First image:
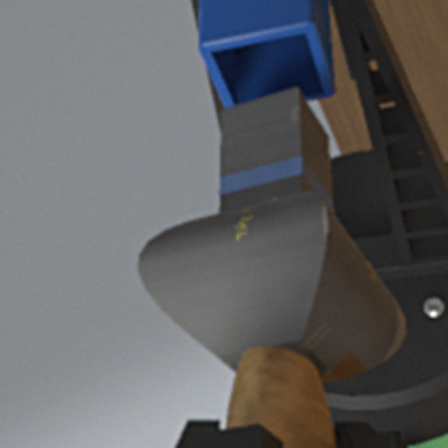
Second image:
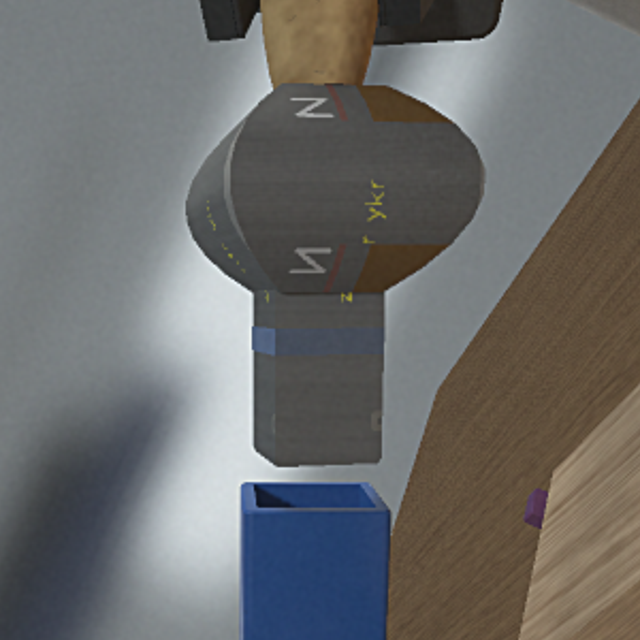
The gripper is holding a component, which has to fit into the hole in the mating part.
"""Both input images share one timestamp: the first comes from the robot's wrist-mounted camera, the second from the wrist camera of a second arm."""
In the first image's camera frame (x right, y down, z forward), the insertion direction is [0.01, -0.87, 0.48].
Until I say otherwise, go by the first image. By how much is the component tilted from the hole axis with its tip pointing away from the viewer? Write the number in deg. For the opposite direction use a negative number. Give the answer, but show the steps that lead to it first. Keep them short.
If it were straight, the component would be seen about 53° from end-on
It's seen about 52° from end-on
Its tail end leans 53 - 52 = 1° toward the viewer, so its tip points away from the viewer
So: 1
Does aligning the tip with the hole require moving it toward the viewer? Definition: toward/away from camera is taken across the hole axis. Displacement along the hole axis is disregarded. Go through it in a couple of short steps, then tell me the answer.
The first image: tip at (275, 120), hole at (269, 73)
The second image: tip at (314, 457), hole at (311, 495)
Let g be the gap along the axis, d the offset away from the first image's camera, and s the offset to the right in the first image
s ≈ 0.8 mm
In the first image it looks 7.7 mm out along the axis: 0.77 g + 0.64 d = 7.7
In the second image it looks 4.9 mm out along the axis: 0.98 g - 0.21 d - 0.03 s = 4.9
Solving: g = 6.0 mm, d = 4.8 mm
So: Yes
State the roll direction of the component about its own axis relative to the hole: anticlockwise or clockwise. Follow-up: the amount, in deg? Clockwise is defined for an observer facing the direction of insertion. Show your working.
Across its tip, its midline runs from (240, 130) to (312, 110)
Matched to the hole, that would run from (238, 127) to (314, 114)
So it's rolled about 10° anticlockwise
So: Anticlockwise, 10°
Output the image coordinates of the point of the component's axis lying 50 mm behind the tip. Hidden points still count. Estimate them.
(281, 409)
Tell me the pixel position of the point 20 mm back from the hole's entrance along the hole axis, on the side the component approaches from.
(272, 175)
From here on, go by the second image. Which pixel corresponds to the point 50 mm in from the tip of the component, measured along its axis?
(318, 44)
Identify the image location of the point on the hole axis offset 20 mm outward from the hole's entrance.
(314, 347)
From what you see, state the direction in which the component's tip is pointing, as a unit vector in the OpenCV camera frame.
[0.01, 0.98, 0.20]
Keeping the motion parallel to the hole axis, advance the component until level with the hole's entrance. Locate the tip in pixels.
(313, 503)
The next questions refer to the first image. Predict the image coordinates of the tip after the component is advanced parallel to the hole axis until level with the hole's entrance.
(274, 91)
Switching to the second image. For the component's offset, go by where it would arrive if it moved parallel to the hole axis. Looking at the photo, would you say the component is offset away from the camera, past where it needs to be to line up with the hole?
No
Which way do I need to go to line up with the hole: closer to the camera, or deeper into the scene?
Deeper into the scene.
